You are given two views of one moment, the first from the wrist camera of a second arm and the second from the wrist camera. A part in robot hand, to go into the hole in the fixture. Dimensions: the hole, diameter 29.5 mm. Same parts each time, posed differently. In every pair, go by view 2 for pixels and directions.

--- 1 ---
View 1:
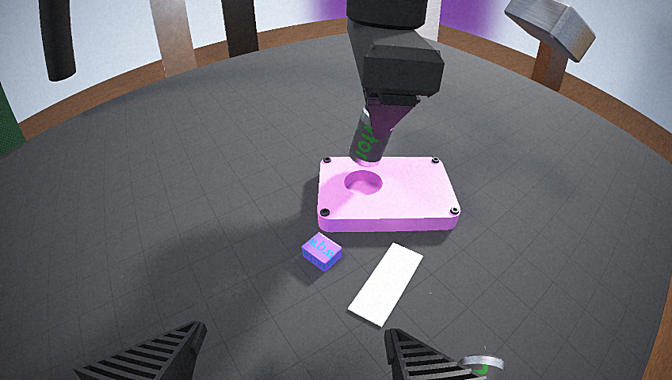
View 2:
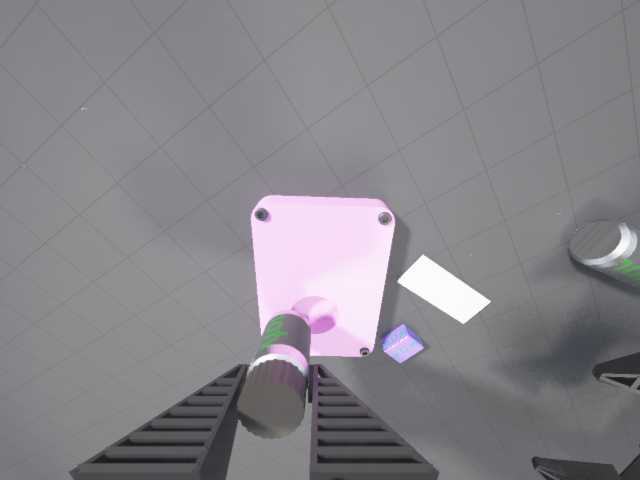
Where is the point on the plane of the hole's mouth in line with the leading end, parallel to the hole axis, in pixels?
(291, 314)
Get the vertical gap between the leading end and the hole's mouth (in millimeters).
11.9 mm

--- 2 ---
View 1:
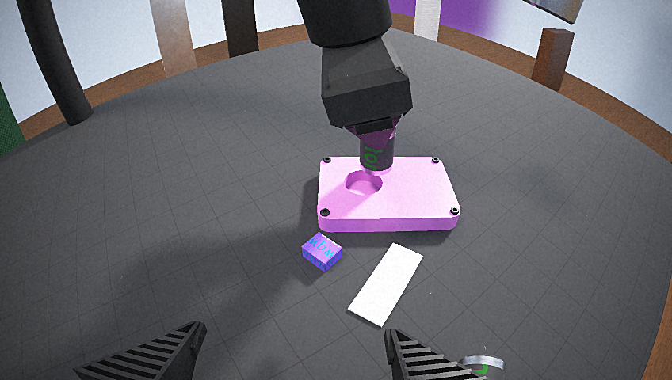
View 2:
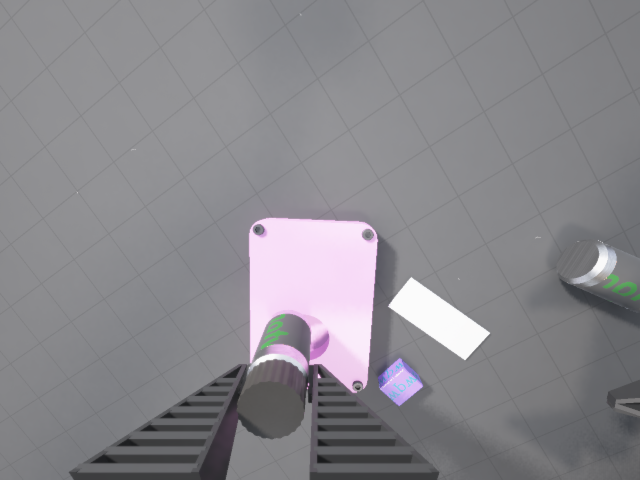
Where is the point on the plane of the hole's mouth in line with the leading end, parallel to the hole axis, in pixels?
(291, 321)
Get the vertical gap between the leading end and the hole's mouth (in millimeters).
9.1 mm

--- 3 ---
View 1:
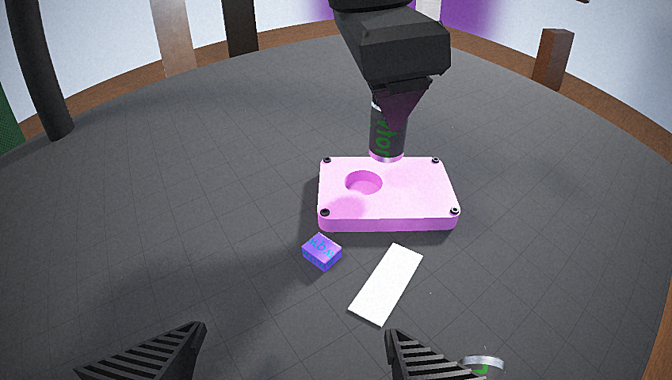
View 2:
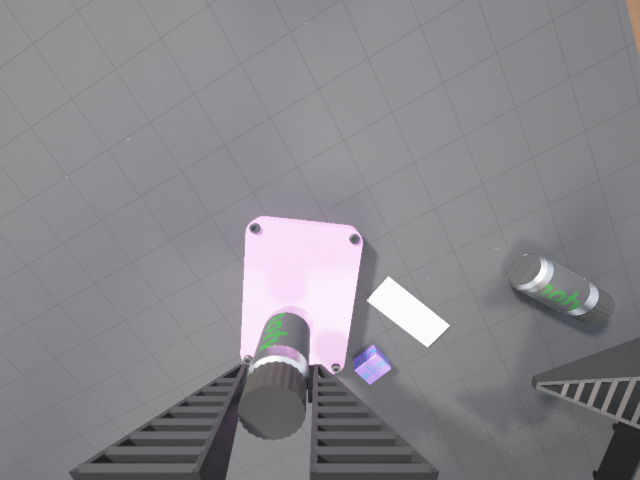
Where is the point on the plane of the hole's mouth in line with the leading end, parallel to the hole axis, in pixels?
(292, 305)
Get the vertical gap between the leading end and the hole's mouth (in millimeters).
25.3 mm

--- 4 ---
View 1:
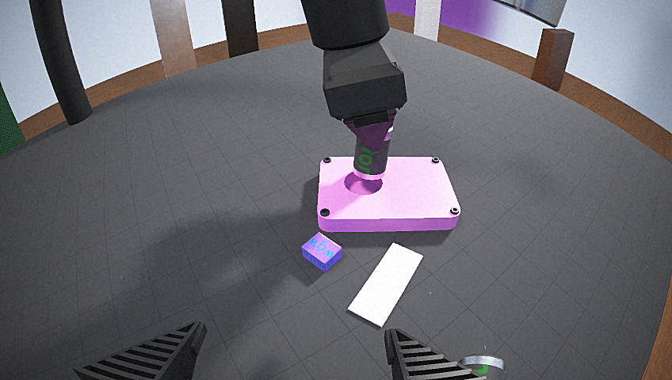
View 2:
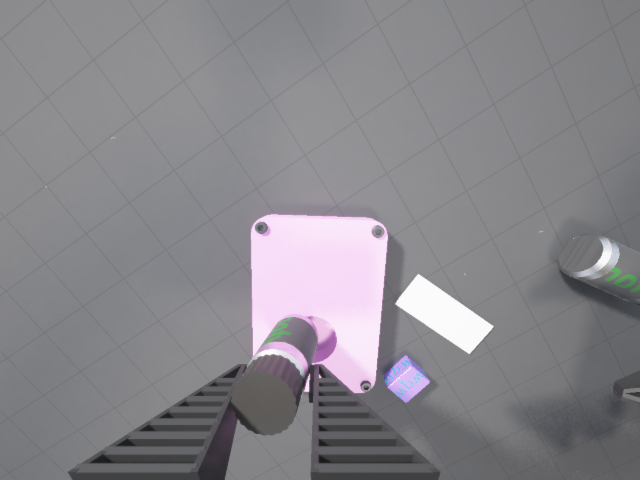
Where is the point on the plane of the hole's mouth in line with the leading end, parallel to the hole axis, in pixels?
(296, 332)
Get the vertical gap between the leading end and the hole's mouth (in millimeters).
1.8 mm

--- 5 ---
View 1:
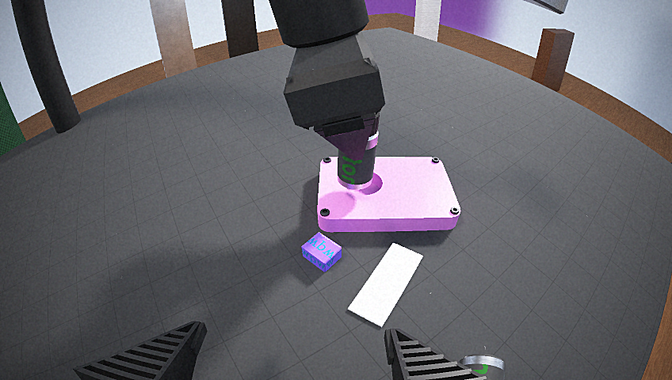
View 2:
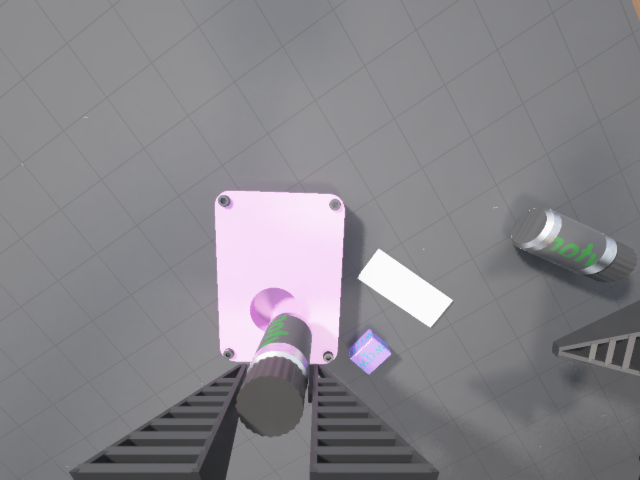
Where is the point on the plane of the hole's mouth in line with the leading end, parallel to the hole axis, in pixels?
(291, 323)
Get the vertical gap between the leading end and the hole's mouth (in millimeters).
10.3 mm
